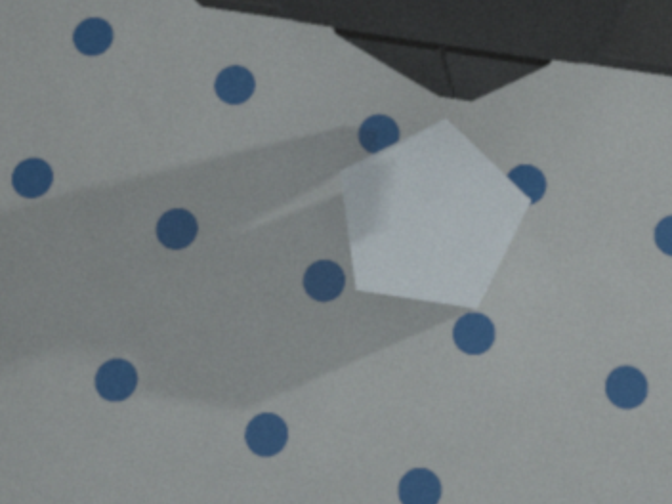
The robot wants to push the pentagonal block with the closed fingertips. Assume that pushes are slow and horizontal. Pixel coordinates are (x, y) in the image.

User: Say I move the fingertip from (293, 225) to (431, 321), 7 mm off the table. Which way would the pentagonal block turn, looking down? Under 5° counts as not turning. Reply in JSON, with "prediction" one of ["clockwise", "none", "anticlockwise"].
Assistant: {"prediction": "anticlockwise"}

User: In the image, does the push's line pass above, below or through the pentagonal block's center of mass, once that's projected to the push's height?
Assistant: Below it

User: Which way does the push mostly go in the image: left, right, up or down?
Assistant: right
